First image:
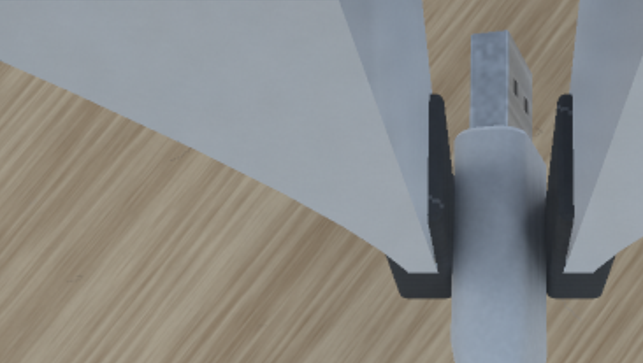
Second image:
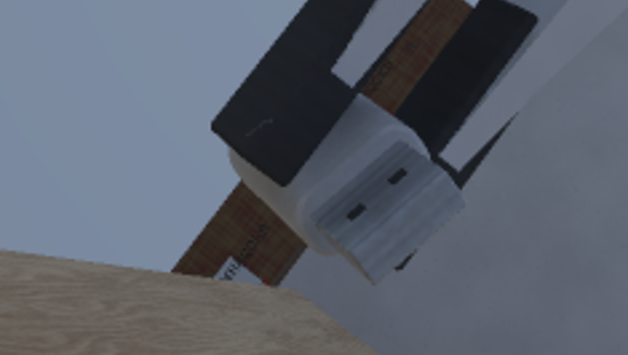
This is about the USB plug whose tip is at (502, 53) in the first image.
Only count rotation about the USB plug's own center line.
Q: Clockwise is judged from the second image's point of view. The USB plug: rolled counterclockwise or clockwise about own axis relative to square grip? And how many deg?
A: clockwise, 14°
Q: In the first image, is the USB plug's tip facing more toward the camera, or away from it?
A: away
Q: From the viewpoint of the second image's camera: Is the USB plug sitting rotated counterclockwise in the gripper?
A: no
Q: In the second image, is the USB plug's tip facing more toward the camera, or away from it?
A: toward
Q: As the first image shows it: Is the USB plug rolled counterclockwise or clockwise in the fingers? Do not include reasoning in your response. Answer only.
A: counterclockwise
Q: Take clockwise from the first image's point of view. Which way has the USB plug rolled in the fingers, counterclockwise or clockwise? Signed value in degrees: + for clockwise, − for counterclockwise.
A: -14
